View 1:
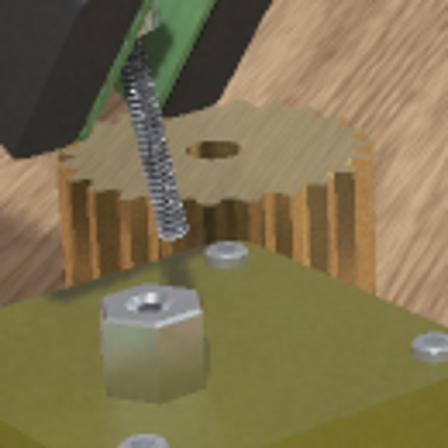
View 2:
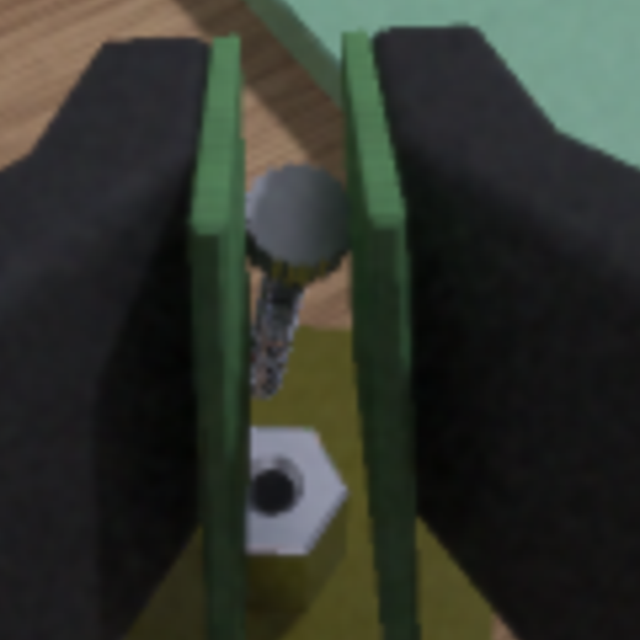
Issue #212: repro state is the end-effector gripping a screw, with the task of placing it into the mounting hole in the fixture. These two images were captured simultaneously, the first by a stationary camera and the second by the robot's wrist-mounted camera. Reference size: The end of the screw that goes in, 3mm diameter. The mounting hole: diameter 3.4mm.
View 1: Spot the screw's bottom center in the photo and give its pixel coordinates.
(173, 234)

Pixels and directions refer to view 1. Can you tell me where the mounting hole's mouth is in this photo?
(150, 302)

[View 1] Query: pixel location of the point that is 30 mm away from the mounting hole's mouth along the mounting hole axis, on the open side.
(132, 5)

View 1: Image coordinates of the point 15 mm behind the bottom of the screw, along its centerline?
(138, 86)

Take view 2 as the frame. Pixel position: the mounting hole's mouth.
(271, 485)

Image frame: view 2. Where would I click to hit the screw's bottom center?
(261, 379)

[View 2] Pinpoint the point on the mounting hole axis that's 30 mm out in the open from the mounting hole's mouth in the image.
(271, 222)

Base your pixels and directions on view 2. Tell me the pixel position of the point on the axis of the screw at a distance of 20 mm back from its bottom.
(293, 238)

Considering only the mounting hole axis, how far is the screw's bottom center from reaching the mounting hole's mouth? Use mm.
7.8 mm

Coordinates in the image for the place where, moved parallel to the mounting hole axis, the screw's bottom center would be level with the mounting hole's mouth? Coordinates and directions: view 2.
(261, 442)

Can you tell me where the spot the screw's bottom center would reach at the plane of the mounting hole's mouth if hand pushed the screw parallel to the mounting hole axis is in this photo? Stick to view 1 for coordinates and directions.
(178, 309)

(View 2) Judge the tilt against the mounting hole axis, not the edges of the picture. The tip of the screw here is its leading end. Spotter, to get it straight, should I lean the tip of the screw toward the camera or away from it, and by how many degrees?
Toward the camera, 8°

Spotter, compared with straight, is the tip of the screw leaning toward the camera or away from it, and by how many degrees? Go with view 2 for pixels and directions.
Away from the camera, 8°

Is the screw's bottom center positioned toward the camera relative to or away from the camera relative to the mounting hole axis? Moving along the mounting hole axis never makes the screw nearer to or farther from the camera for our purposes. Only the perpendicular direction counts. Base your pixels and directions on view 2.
Away

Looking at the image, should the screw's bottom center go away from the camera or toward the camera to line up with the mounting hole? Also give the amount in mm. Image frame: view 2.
Toward, 3.4 mm

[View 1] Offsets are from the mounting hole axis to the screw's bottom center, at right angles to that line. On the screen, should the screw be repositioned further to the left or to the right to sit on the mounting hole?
It should be repositioned further to the left.

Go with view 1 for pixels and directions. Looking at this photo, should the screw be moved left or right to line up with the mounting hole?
It should be moved left.

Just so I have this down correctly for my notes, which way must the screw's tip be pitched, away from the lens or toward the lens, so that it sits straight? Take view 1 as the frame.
Away

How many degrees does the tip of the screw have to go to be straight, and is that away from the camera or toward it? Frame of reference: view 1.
2°, away from the camera
